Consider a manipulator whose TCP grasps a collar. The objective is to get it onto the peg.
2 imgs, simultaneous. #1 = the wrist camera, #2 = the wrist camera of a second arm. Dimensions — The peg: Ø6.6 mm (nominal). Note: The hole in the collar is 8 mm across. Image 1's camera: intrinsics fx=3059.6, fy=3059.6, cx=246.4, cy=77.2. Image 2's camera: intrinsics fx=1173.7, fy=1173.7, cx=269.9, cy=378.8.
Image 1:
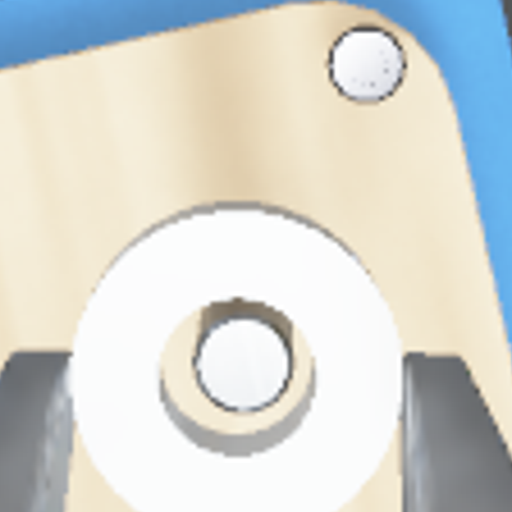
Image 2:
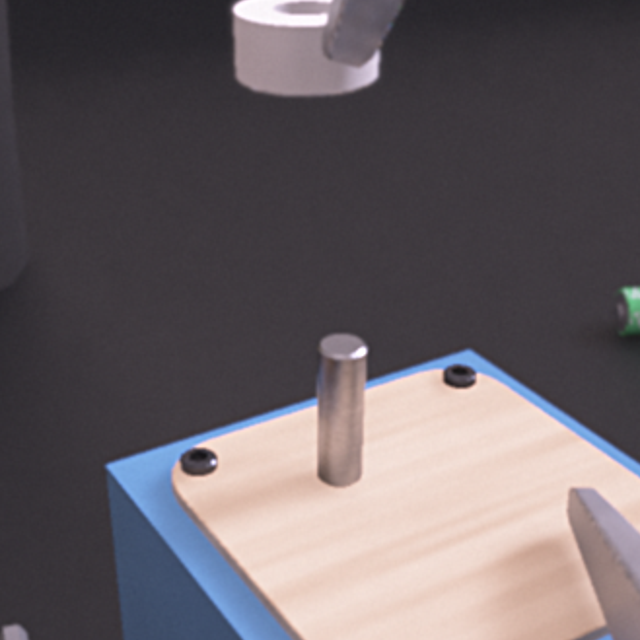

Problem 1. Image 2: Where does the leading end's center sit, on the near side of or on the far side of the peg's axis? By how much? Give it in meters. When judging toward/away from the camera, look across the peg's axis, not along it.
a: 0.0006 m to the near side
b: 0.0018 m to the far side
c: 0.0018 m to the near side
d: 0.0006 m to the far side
c
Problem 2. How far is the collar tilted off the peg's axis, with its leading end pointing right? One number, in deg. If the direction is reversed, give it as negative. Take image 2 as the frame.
0.3
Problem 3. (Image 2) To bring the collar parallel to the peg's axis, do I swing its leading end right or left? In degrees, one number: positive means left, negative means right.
0.3
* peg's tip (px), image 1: [243, 364]
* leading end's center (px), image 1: [236, 357]
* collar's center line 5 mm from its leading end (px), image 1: [236, 370]
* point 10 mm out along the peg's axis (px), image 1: [242, 385]
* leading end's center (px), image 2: [306, 76]
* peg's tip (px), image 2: [342, 344]
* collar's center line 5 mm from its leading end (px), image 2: [306, 32]
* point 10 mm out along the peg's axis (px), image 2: [343, 277]
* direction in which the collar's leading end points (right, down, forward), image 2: [0.02, 0.87, 0.50]
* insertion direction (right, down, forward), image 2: [0.01, 0.86, 0.51]
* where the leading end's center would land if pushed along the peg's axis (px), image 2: [306, 350]
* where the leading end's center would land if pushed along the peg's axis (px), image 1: [241, 284]
